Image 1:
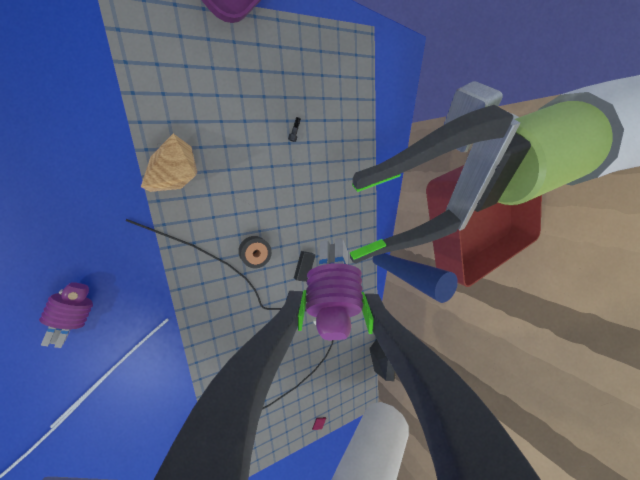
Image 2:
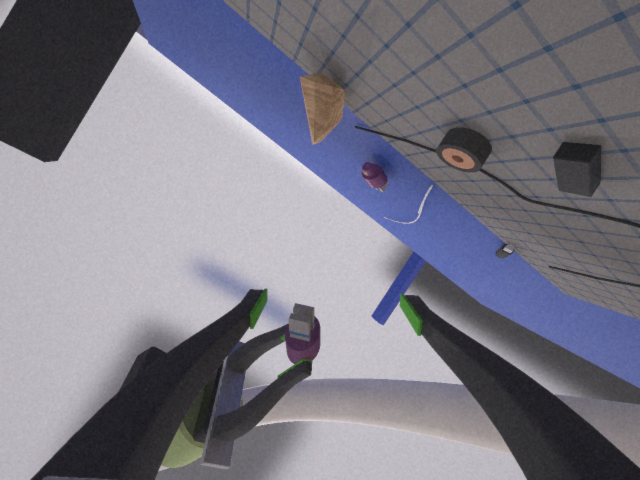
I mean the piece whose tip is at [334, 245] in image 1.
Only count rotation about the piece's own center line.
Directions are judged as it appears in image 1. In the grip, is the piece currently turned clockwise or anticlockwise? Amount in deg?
anticlockwise, 18°
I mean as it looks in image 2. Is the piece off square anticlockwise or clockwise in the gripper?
clockwise
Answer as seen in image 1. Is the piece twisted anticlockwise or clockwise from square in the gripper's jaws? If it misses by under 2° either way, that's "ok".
anticlockwise
